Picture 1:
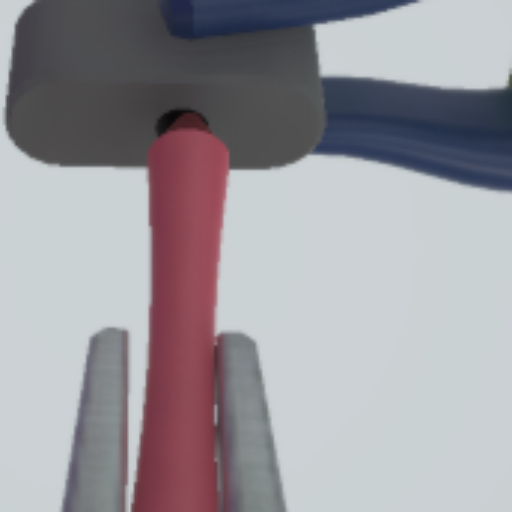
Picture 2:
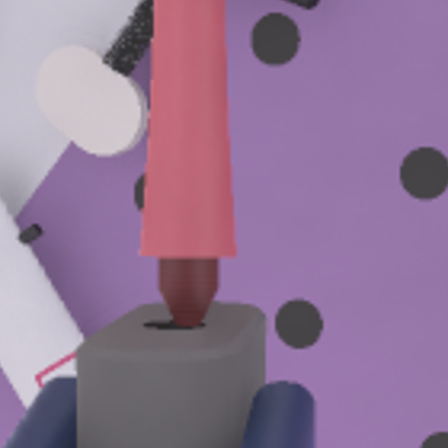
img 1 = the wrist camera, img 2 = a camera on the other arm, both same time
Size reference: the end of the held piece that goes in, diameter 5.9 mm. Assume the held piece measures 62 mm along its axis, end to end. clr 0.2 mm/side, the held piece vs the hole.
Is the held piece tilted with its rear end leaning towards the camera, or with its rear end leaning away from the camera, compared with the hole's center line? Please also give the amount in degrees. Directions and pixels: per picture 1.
0°
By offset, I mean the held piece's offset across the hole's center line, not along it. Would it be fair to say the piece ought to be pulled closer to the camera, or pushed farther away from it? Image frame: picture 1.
pushed
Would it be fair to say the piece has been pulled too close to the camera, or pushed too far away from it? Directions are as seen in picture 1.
pulled
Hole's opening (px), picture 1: (182, 128)
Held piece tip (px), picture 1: (189, 120)
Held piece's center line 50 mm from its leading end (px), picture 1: (176, 484)
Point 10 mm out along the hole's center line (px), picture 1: (183, 188)
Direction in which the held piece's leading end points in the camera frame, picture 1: [0.04, -0.73, 0.69]
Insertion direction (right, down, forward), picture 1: [0.00, -0.73, 0.68]
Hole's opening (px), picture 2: (174, 325)
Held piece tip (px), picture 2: (188, 324)
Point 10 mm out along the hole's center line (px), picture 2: (174, 222)
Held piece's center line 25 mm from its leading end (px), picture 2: (189, 60)
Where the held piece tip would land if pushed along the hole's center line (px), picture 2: (188, 326)
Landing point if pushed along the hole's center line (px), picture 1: (189, 119)
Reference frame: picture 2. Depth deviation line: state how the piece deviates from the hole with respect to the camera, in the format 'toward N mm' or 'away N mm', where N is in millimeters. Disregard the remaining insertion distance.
toward 1.1 mm
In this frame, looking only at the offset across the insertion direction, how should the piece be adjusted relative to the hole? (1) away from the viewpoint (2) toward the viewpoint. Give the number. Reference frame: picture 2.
1
